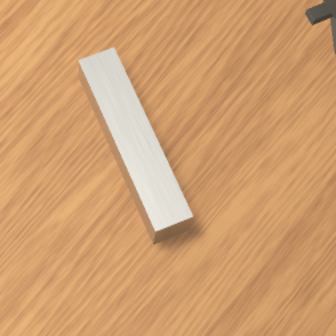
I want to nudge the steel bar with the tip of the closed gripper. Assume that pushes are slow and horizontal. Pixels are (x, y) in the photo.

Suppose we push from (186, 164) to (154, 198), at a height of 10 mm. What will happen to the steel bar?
It slides, and turns clockwise by about 20° (seen from above).
